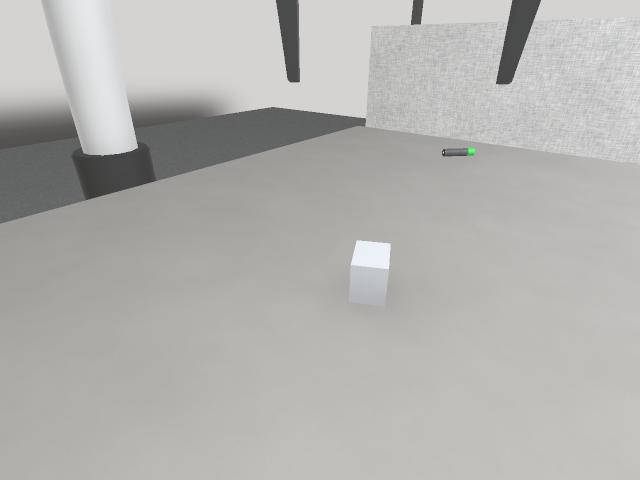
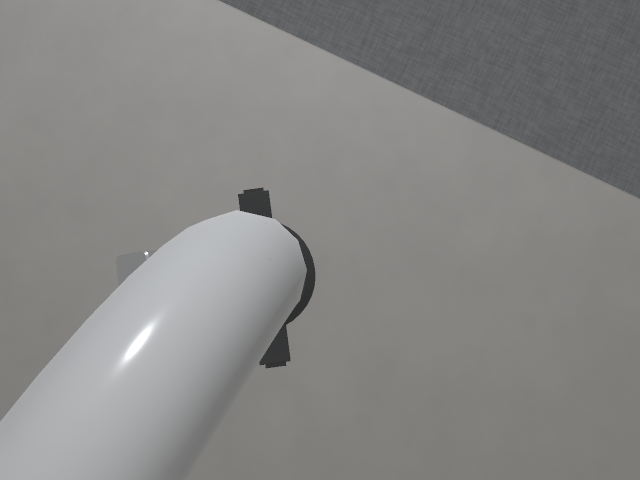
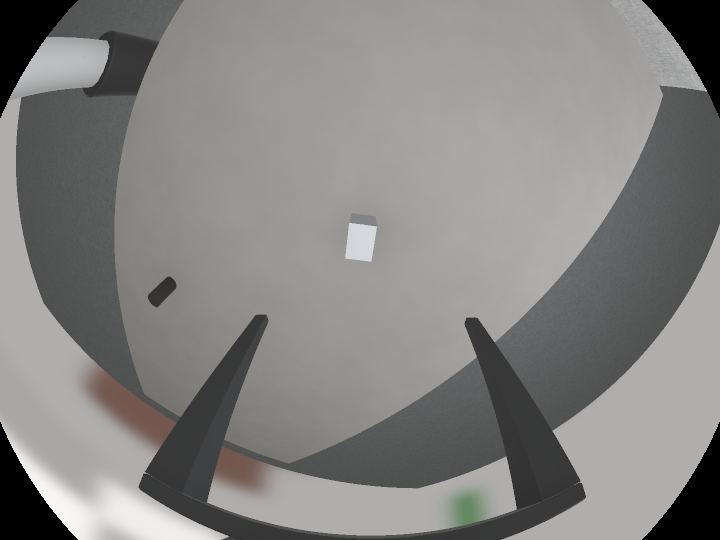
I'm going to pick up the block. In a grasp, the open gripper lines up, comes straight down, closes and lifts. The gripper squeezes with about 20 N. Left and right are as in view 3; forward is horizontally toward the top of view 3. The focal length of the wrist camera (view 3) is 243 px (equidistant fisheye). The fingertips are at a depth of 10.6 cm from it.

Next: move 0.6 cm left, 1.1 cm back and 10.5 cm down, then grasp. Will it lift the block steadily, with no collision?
Yes
